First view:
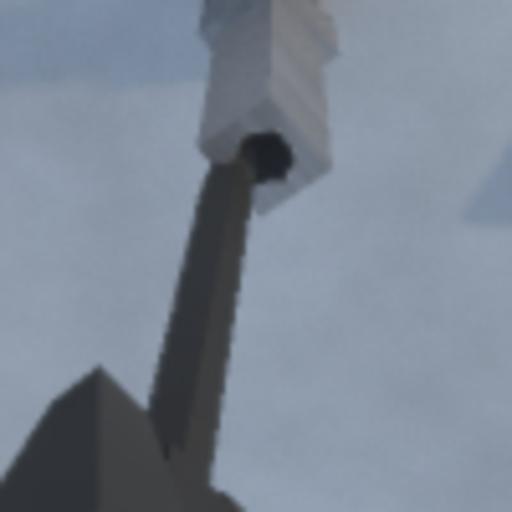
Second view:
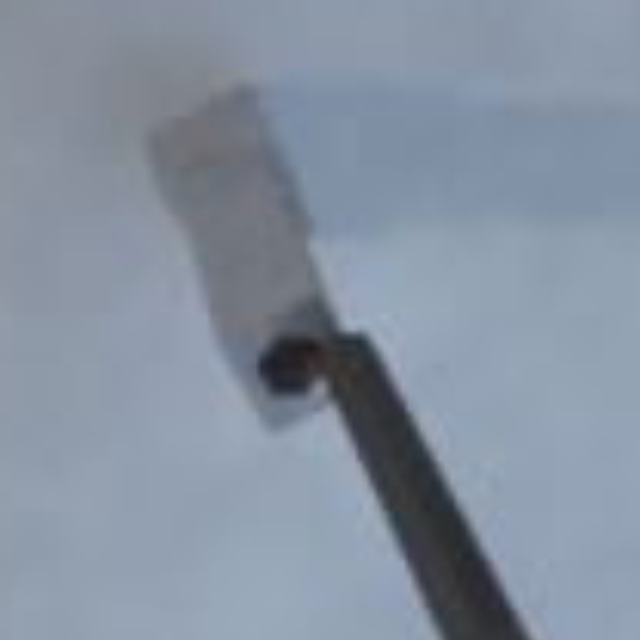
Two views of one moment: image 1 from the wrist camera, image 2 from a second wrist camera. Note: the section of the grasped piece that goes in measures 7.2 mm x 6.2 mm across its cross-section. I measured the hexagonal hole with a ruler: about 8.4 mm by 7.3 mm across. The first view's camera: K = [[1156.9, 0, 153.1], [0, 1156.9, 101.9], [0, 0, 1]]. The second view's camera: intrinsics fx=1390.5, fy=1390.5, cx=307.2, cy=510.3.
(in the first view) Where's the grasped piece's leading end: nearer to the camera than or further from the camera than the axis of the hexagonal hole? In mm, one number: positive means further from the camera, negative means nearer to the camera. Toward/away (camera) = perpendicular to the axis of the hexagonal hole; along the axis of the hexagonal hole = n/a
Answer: 3

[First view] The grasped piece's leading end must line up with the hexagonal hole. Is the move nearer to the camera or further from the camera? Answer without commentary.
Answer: nearer

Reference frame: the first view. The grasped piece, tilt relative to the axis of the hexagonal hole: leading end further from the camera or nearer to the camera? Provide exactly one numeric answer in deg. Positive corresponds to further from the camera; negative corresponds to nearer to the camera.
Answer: 0

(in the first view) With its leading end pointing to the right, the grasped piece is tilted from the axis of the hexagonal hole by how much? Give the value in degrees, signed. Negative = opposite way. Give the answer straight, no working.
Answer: 3

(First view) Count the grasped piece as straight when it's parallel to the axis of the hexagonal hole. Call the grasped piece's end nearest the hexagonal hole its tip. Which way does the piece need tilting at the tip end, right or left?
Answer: Left

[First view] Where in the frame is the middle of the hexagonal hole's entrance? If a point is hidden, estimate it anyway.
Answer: (264, 158)

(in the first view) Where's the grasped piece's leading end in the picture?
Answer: (227, 184)

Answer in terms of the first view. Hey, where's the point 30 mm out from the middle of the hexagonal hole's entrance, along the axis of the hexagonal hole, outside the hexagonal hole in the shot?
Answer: (260, 281)

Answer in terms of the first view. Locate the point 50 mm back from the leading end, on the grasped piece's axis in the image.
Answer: (179, 433)

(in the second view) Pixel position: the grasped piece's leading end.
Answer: (346, 357)

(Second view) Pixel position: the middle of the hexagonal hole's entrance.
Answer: (294, 366)

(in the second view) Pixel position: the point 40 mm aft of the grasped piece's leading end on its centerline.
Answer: (464, 597)

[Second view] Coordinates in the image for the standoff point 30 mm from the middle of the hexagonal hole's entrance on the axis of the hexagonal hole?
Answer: (352, 530)

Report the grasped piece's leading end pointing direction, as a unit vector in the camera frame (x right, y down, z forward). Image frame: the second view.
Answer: [-0.22, -0.58, 0.79]

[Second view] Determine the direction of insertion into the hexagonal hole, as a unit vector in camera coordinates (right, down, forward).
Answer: [-0.18, -0.57, 0.80]

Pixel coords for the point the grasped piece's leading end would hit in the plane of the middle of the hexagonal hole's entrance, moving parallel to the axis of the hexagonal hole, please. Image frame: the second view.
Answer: (343, 348)

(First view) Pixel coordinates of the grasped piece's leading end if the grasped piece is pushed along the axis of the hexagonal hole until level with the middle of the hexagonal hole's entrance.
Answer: (228, 177)

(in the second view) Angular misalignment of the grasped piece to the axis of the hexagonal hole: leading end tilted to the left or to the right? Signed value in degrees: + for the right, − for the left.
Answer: -2

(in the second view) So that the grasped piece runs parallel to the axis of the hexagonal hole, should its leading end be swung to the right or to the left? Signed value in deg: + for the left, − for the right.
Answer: -2
